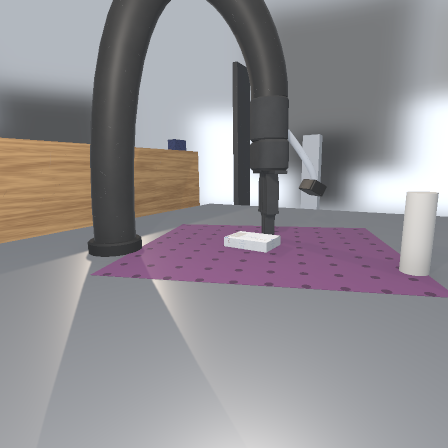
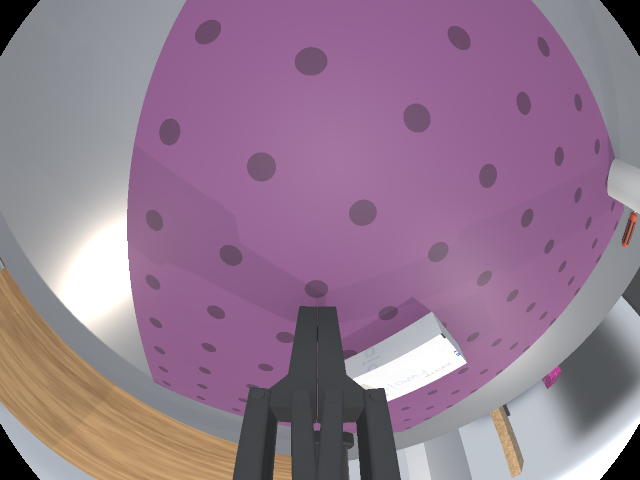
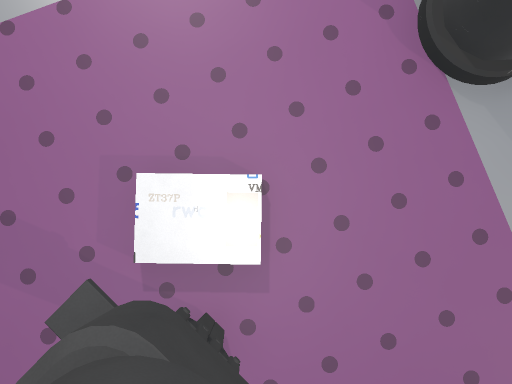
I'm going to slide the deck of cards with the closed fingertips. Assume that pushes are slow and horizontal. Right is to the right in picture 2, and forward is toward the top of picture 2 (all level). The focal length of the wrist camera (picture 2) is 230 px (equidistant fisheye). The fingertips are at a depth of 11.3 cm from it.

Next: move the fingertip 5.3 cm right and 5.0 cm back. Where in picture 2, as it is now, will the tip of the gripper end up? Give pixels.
(394, 363)

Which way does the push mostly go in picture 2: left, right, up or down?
right

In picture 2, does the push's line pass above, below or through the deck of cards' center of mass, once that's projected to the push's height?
Through it

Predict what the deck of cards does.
It slides along with almost no turn.

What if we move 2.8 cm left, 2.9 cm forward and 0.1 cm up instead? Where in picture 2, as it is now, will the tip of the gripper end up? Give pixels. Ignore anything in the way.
(254, 275)

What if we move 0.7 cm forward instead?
(317, 311)

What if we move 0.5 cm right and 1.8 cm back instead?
(325, 341)

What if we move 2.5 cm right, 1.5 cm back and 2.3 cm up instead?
(368, 371)
